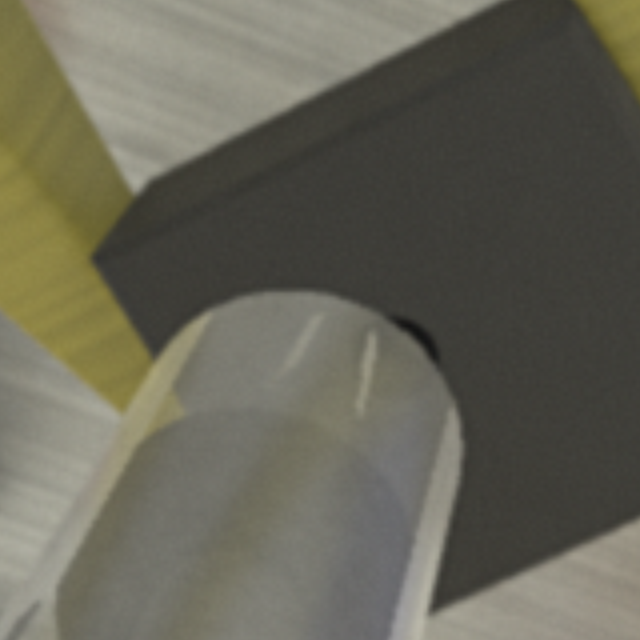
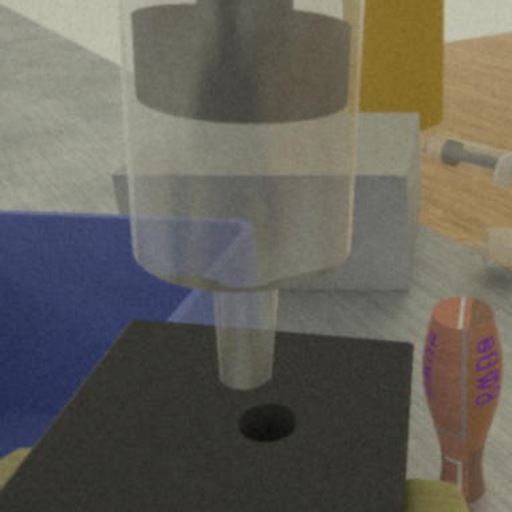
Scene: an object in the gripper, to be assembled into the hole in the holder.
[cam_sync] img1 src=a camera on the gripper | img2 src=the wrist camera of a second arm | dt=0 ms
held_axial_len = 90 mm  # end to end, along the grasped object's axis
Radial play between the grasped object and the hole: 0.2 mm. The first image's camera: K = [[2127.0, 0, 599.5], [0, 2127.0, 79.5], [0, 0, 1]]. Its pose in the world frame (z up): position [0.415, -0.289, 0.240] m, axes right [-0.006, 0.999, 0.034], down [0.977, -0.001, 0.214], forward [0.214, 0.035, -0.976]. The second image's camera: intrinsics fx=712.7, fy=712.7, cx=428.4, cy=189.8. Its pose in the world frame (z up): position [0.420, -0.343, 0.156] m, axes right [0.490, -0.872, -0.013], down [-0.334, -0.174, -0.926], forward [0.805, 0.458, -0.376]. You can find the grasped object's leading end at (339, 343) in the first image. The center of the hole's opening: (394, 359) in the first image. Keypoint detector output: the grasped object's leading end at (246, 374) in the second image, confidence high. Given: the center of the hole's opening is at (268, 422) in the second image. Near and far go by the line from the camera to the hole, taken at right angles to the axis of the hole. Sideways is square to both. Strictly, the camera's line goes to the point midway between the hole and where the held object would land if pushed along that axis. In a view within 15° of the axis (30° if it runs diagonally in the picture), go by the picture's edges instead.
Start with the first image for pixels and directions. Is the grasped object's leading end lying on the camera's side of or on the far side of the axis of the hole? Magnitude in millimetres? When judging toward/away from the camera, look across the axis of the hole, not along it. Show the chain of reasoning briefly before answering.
The first image: tip at (339, 343), hole at (394, 359)
The second image: tip at (246, 374), hole at (268, 422)
Let g be the gap along the axis, d the offset away from the first image's camera, and s the offset to the right in the first image
s ≈ -3.6 mm
In the first image it looks 0.2 mm out along the axis: 0.43 g + 0.9 d + 0.03 s = 0.2
In the second image it looks 4.4 mm out along the axis: 0.78 g + 0.31 d + 0.55 s = 4.4
Solving: g = 9.9 mm, d = -4.4 mm
Final answer: Camera's side, 4.4 mm
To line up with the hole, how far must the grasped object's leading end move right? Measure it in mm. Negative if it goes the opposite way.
3.6
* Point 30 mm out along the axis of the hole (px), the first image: (316, 590)
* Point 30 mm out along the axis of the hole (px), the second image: (271, 150)
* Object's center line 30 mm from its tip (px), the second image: (245, 49)
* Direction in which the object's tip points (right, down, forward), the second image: [-0.09, 0.93, 0.36]
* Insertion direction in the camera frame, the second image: [-0.09, 0.93, 0.35]
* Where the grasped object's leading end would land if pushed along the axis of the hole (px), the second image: (246, 459)
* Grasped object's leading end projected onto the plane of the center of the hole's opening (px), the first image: (364, 283)
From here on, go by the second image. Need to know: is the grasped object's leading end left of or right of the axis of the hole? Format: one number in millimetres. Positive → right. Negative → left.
-2.1
